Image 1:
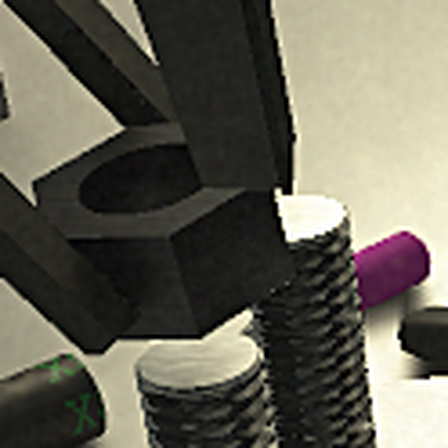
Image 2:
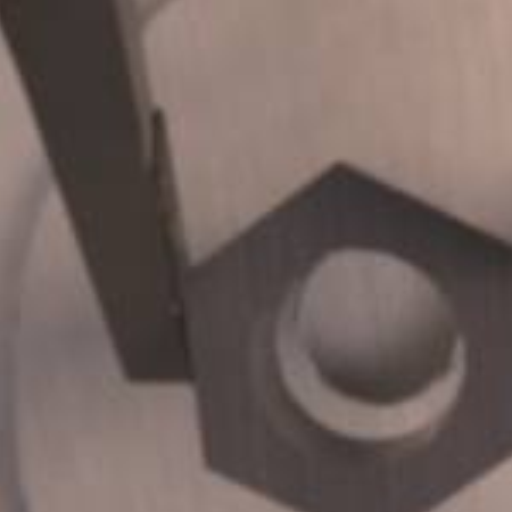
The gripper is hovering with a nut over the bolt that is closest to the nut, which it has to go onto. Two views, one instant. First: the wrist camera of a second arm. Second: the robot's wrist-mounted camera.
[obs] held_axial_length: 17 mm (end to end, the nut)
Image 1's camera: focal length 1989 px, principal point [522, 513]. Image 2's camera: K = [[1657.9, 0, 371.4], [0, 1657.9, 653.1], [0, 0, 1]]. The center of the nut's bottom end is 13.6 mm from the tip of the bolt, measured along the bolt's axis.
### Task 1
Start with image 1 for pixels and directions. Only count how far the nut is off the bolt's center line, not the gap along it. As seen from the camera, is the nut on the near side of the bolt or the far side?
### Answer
near
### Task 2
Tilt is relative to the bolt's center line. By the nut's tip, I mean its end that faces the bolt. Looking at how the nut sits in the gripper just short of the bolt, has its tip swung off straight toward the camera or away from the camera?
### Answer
Its tip has swung 3° away from the camera.
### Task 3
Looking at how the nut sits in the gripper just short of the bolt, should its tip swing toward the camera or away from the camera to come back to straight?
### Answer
Its tip should swing 3° toward the camera.
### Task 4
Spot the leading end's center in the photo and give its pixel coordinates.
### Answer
[179, 280]
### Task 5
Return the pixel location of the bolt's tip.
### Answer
[198, 358]
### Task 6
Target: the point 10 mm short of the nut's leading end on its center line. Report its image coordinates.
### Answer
[161, 221]
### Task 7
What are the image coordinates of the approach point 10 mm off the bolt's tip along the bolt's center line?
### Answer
[187, 298]
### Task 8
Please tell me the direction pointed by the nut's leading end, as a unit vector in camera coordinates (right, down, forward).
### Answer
[0.16, 0.78, 0.61]
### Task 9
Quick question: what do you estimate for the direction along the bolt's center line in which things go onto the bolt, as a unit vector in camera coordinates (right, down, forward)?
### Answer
[0.07, 0.83, 0.55]
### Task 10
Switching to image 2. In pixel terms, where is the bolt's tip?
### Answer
[380, 323]
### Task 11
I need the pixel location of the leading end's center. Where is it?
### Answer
[373, 342]
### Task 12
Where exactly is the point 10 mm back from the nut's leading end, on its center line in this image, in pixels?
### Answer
[363, 352]
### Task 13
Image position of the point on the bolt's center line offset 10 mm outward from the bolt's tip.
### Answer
[382, 338]
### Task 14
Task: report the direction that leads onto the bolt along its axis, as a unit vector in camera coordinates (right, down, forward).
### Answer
[-0.01, -0.34, 0.94]
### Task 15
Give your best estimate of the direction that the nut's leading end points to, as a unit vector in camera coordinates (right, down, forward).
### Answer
[0.09, -0.29, 0.95]
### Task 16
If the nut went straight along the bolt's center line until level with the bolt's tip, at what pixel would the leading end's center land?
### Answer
[371, 321]
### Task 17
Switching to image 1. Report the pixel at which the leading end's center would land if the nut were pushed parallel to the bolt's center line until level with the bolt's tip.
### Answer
[193, 361]
